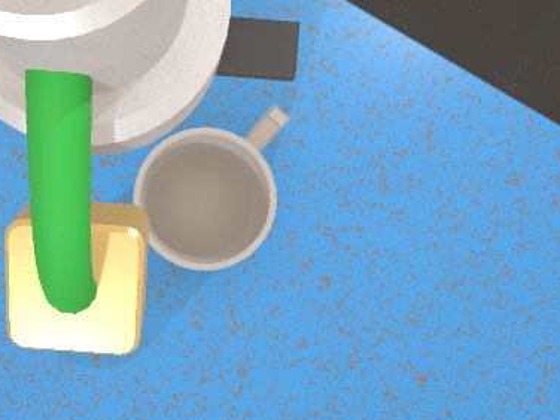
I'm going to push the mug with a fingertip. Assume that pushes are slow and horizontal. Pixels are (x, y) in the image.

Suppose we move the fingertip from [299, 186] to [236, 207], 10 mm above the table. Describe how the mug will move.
It slides, and turns clockwise by about 20° (seen from above).
